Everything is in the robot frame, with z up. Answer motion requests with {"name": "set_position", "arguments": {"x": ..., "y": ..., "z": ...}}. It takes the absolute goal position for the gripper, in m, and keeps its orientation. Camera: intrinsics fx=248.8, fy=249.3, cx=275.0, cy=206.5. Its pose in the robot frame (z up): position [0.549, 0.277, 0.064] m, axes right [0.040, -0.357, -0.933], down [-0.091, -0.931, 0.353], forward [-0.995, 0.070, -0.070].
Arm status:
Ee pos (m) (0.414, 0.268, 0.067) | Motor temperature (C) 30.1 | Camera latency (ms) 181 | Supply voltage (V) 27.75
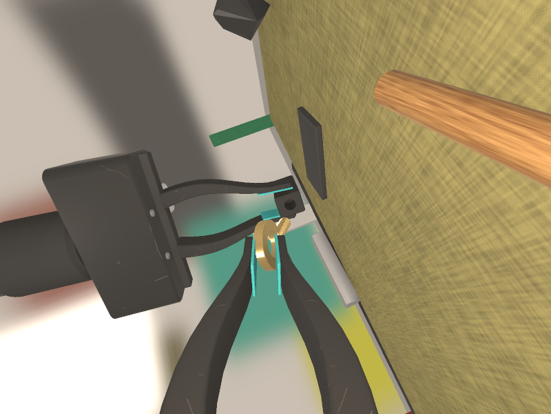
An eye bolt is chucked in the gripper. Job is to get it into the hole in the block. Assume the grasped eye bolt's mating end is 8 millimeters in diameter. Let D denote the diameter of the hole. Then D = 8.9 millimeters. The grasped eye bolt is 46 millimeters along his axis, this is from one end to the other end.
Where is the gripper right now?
(0.414, 0.268, 0.067)
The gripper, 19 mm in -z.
{"name": "set_position", "arguments": {"x": 0.414, "y": 0.268, "z": 0.048}}
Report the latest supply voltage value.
27.75 V
